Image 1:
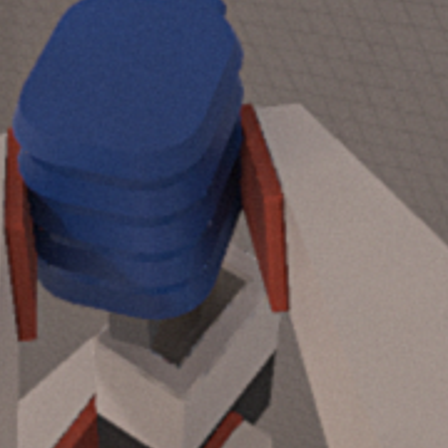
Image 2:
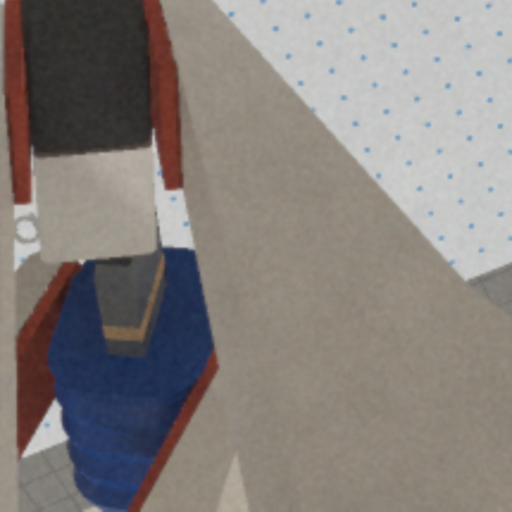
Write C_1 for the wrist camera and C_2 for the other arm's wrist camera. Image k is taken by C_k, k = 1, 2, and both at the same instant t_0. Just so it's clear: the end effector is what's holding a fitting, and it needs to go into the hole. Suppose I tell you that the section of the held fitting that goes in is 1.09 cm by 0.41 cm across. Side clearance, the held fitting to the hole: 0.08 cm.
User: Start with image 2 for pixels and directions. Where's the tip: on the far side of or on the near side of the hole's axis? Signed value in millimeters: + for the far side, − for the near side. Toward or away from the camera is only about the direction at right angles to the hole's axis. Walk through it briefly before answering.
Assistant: Image 2: tip at [123, 231], hole at [93, 201]
Image 1: tip at [148, 308], hole at [190, 306]
Let g be the gap along the axis, d the offset away from image 2's camera, and s the offset to the right in image 2
s ≈ 3.0 mm
In image 2 it looks 3.3 mm out along the axis: 0.77 g - 0.64 d + 0.01 s = 3.3
In image 1 it looks -0.3 mm out along the axis: 0.55 g + 0.71 d + 0.44 s = -0.3
Solving: g = 1.4 mm, d = -3.4 mm
=> -3.4

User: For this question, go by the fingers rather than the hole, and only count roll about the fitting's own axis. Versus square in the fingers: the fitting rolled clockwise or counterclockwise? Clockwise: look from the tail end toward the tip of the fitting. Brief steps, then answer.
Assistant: Across its tip, its midline runs from [107, 230] to [140, 232]
Square in the fingers, that would run from [110, 225] to [137, 237]
So it's rolled about 23° clockwise
=> clockwise

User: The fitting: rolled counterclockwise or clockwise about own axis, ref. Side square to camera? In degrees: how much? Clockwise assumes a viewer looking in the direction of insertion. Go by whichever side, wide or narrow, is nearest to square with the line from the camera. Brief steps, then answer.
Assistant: Across its tip, its midline runs from [107, 230] to [140, 232]
Square to the camera, that would run from [107, 235] to [140, 228]
So it's rolled about 21° counterclockwise
=> counterclockwise, 21°

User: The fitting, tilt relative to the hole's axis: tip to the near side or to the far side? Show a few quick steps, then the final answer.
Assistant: Tip at [123, 231]
30 mm back along its center line: [157, 424]
If it were straight, that would be at [134, 436]
The difference has a component of 9.2 px to the far side
At about 6.94 px/mm, that's 9.2 / 6.94 = 1.3 mm
Its tail end leans asin(1.3 / 30) = 2° that way, so its tip points to the near side
=> near side

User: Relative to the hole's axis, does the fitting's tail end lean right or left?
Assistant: right

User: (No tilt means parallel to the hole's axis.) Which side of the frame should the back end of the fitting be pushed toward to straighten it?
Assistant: Left

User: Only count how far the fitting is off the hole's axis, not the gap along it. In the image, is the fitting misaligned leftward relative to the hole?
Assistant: No

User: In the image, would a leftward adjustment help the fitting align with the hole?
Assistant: Yes

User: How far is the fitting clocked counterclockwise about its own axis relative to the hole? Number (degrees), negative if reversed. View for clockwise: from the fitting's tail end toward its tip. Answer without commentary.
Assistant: 19
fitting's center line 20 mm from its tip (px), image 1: [137, 173]
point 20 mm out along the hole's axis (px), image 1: [195, 187]
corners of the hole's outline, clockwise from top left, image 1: [203, 252], [247, 279], [177, 363], [132, 335]
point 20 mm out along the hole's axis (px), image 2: [102, 341]
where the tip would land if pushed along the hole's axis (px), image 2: [123, 220]
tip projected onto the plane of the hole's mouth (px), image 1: [148, 316]
